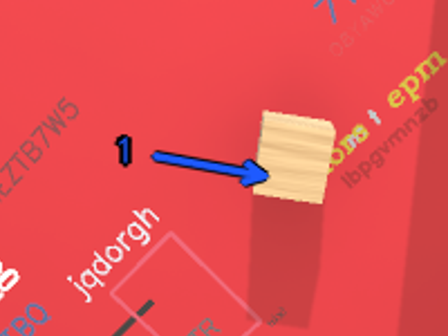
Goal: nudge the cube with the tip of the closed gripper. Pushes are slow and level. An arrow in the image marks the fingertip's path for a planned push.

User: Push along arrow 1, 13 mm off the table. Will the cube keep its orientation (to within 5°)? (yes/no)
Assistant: no
